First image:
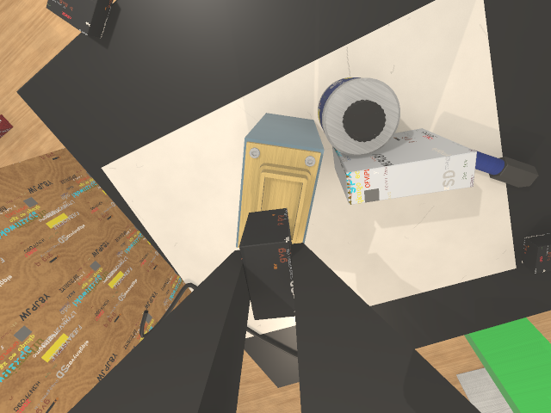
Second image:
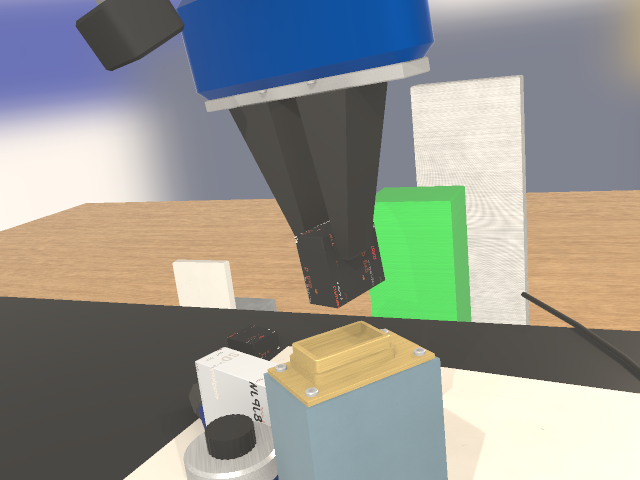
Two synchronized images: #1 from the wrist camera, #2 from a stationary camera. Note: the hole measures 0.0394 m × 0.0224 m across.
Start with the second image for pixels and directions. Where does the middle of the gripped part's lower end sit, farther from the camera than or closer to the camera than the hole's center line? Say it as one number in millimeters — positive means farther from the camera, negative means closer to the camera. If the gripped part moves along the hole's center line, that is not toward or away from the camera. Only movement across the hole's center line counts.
2.7
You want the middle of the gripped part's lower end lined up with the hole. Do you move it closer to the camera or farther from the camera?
closer
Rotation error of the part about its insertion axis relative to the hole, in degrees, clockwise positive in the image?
-15.6
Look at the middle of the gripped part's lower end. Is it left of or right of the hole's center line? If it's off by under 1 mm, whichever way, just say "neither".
right
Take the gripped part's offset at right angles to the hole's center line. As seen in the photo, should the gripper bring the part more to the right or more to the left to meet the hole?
It should bring it more to the left.
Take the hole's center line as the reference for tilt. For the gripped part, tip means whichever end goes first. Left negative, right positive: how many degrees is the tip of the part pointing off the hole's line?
6.0°
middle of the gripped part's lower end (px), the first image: [273, 241]
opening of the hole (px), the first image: [279, 210]
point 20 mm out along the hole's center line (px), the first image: [276, 226]
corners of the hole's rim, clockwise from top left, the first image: [264, 176], [303, 182], [292, 240], [257, 234]
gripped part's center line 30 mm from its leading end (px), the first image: [271, 274]
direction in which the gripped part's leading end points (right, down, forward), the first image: [0.02, -0.35, 0.94]
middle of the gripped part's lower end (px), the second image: [348, 292]
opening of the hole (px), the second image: [340, 339]
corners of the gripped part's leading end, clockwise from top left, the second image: [310, 304], [357, 277], [385, 280], [338, 308]
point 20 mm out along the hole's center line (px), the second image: [336, 303]
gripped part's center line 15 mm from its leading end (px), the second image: [342, 264]
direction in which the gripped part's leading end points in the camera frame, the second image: [0.21, 0.94, 0.26]
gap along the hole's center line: 24.4 mm
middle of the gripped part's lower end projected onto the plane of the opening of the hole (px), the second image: [352, 335]
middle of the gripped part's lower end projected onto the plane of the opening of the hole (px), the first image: [276, 220]
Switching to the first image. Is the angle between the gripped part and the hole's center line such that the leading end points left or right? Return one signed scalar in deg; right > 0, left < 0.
-2.6
